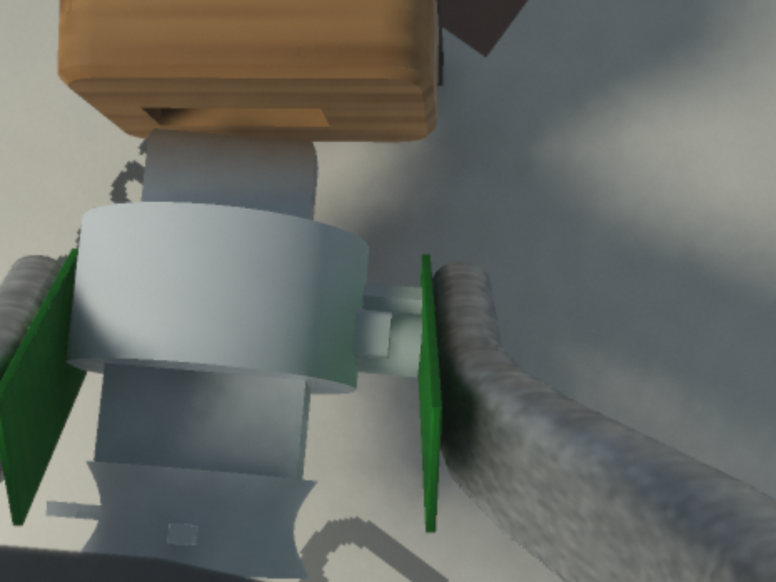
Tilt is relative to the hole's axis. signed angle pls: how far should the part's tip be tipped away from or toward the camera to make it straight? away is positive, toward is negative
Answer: -5°

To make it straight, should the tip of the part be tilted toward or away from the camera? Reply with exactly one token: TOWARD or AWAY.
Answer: TOWARD

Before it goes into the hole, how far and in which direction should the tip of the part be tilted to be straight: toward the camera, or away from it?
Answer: 5° toward the camera

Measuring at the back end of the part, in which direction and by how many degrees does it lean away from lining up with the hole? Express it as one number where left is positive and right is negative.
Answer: +4°

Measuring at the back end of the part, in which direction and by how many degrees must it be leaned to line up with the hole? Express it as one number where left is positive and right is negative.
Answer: -4°
